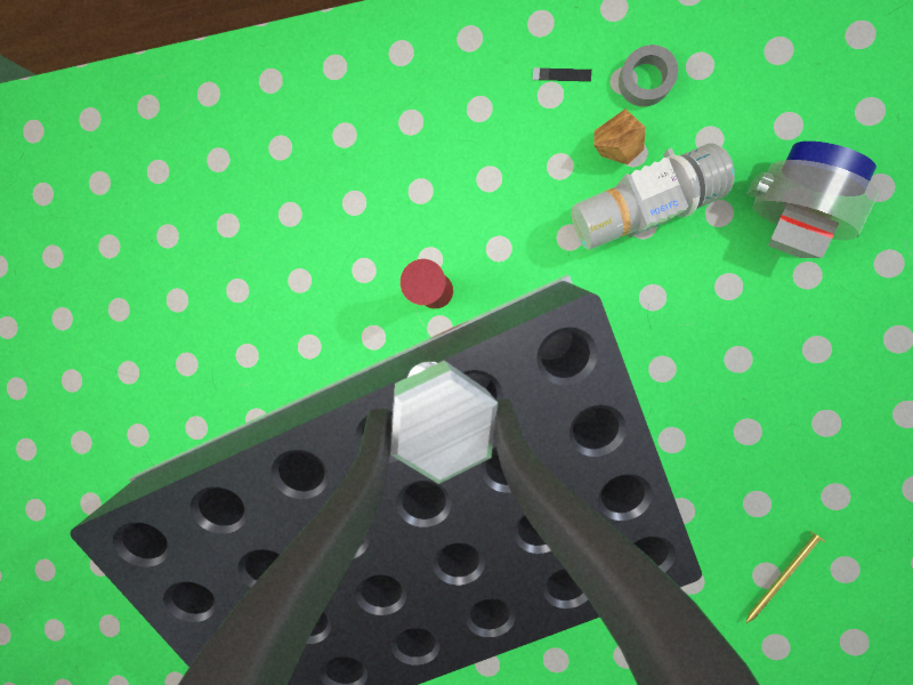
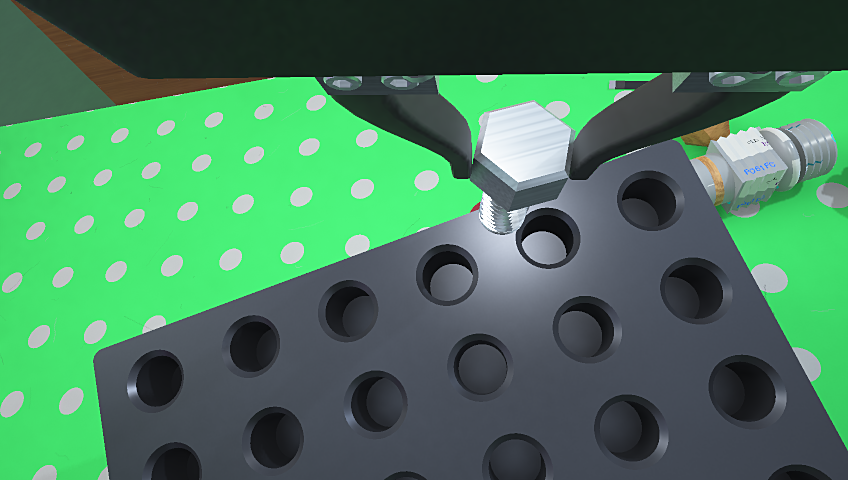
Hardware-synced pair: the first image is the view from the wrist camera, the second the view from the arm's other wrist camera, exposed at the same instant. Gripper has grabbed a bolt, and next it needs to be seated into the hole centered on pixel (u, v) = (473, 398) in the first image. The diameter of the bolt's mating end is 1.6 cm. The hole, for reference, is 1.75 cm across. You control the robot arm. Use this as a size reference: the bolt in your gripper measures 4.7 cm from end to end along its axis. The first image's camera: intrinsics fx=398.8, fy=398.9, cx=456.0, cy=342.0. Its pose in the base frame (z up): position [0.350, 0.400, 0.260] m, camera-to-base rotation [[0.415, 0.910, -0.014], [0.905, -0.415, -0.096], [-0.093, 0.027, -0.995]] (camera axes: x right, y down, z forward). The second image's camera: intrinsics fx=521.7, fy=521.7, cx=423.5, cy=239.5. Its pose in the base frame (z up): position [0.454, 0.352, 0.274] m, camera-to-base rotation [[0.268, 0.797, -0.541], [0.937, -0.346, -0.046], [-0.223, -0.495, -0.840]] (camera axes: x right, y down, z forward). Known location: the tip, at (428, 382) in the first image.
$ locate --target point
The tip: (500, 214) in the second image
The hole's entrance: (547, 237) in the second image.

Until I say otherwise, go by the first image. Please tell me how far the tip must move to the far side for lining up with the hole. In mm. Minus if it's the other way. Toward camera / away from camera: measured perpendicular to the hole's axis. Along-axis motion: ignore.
7.1
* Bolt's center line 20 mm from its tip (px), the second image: (510, 187)
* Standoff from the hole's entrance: 1.4 mm
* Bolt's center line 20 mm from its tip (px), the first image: (434, 398)
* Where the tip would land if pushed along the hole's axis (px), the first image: (428, 381)
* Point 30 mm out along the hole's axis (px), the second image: (556, 210)
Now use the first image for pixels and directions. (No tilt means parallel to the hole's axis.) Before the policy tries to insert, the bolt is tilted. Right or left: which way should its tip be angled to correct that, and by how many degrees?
Right, 8 degrees
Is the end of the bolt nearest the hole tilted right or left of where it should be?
left
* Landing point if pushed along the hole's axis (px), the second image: (500, 215)
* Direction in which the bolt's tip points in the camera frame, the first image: [-0.16, -0.15, 0.98]
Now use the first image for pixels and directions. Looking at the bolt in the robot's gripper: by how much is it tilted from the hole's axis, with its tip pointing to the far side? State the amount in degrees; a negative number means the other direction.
7
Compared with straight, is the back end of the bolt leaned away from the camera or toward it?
Toward the camera
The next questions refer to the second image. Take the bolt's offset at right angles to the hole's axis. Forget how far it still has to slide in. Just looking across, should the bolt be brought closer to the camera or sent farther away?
closer
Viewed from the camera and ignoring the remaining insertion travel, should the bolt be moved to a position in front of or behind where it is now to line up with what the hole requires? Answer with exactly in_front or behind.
in_front
